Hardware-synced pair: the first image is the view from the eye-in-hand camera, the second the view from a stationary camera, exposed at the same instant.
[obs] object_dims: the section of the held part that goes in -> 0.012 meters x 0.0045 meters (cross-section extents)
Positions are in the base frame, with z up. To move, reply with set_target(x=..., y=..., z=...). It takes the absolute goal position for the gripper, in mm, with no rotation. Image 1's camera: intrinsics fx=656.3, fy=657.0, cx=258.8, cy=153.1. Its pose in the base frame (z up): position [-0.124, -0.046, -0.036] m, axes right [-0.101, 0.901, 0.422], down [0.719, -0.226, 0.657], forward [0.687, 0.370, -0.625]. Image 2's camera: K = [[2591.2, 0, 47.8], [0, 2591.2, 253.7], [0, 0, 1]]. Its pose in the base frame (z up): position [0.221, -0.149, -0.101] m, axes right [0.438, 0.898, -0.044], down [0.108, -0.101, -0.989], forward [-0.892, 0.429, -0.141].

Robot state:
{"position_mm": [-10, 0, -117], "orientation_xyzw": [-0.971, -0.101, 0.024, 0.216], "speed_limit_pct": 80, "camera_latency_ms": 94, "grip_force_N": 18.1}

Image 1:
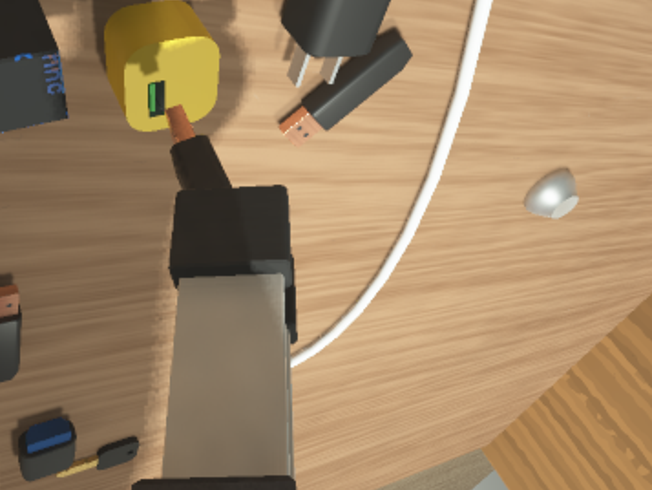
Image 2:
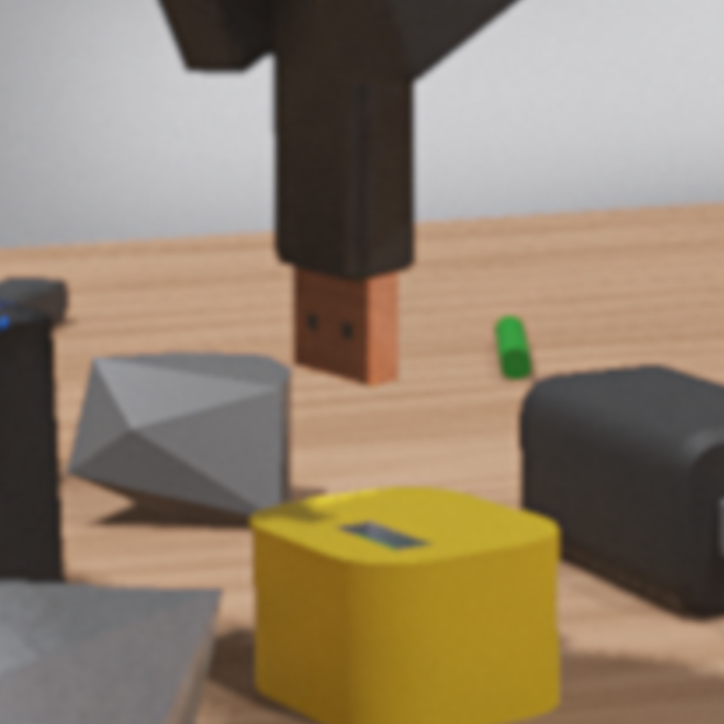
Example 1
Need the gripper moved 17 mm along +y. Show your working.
Now at [-10, 0, -117]
Move by [0, 17, 0]
x: -10 + 0 = -10
y: 0 + 17 = 17
z: -117 + 0 = -117
Final answer: set_target(x=-10, y=17, z=-117)

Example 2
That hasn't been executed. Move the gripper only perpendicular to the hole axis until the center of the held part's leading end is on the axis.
set_target(x=-4, y=0, z=-117)

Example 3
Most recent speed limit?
80%
